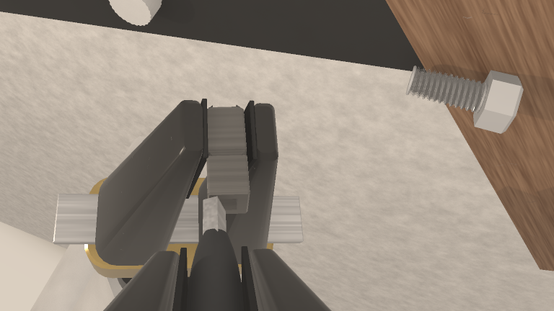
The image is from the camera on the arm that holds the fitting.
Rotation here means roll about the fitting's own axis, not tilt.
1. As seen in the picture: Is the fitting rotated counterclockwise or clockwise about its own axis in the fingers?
counterclockwise

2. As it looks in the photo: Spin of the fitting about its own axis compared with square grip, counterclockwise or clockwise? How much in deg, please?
counterclockwise, 19.6°
